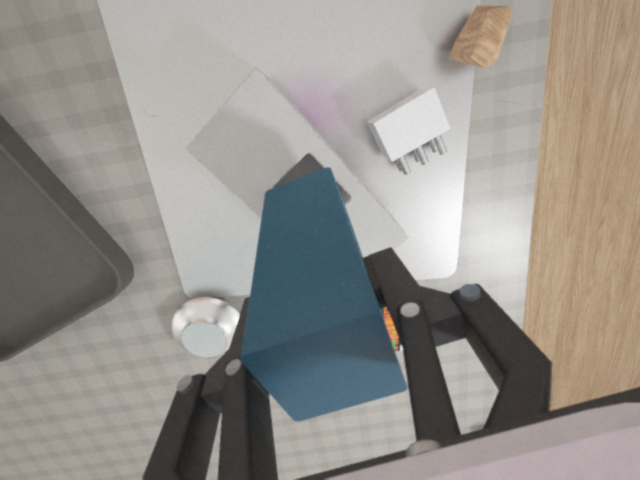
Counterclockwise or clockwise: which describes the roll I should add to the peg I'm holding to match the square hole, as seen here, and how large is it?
Counterclockwise, 22°.
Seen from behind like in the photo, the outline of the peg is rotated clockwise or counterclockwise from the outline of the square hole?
clockwise
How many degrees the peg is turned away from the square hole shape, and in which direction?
22° clockwise
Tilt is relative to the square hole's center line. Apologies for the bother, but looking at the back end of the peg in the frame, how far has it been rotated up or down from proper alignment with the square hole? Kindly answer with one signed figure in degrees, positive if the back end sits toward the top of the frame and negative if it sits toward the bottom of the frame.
-11°
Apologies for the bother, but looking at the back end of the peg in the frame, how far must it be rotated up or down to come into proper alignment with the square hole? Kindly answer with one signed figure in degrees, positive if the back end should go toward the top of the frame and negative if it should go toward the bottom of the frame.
+11°
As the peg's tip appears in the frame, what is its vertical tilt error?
Tip tilted up
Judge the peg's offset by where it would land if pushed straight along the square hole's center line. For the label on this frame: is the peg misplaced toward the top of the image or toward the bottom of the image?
Bottom
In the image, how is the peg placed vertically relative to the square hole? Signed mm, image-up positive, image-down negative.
-1.2 mm
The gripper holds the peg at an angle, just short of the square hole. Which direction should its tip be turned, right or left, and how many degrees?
Right, 4 degrees
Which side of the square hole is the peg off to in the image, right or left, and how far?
Right, 1.2 mm
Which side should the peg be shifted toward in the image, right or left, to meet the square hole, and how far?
Left, 1.2 mm
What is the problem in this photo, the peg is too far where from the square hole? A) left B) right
B
